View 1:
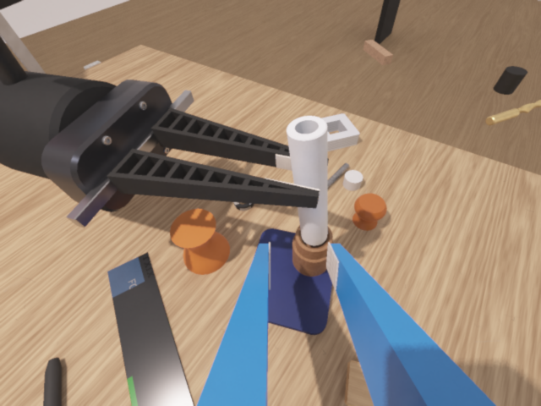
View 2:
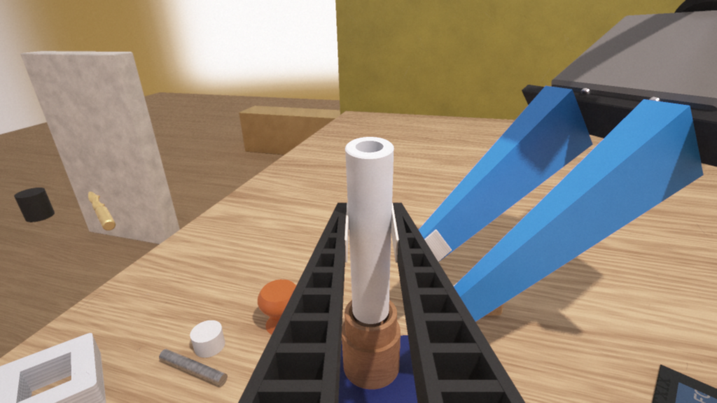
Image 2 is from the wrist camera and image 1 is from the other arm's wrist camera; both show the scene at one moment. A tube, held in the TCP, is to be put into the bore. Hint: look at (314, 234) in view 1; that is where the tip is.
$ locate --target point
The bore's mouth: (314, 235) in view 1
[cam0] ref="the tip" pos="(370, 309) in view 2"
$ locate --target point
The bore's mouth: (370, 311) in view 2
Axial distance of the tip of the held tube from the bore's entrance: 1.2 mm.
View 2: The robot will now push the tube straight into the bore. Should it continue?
No. Swing the tube's back end 7 degrees to the far side, pivoting on its tip. Then push it straight in.
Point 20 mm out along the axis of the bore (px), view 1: (316, 219)
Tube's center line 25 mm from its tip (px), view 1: (312, 212)
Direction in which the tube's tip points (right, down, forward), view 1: [0.17, 0.63, 0.76]
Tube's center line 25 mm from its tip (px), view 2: (370, 272)
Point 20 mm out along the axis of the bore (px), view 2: (370, 278)
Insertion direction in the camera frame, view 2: [0.02, 0.89, 0.45]
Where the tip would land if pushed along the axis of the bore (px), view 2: (370, 311)
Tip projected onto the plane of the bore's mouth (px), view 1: (314, 235)
